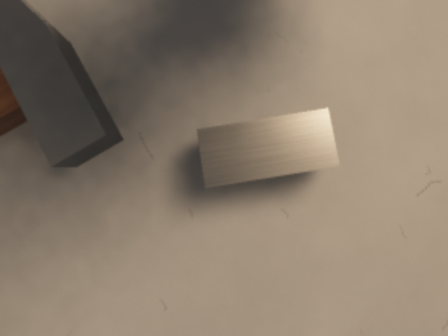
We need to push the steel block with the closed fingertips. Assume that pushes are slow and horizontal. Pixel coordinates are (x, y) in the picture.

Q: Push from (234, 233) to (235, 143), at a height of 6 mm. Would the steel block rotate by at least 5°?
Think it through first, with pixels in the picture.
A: In the picture, it goes mostly up.
The center of mass is at (264, 150).
The push's line passes left of the center of mass.
Pushing up, left of the center of mass, turns it clockwise.
Answer: Yes
